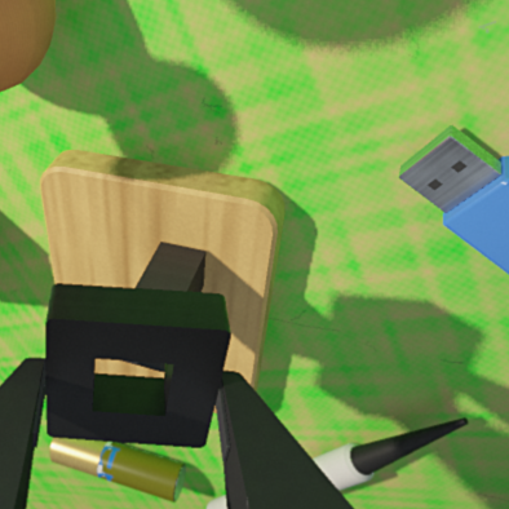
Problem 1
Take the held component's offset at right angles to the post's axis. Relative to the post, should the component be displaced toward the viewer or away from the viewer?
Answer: Away from the viewer
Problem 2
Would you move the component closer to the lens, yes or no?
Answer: No
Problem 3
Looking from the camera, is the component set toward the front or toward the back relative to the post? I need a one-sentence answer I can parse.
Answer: It is set toward the front.
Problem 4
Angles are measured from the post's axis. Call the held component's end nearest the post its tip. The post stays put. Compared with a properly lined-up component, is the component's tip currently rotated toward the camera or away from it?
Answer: The tip is rotated 12° away from the camera.
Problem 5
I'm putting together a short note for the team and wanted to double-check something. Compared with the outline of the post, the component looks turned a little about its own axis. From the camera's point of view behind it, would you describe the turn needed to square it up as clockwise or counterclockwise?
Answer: Counterclockwise
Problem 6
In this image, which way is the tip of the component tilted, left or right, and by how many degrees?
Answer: Left, 18 degrees
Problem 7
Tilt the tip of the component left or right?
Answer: Right
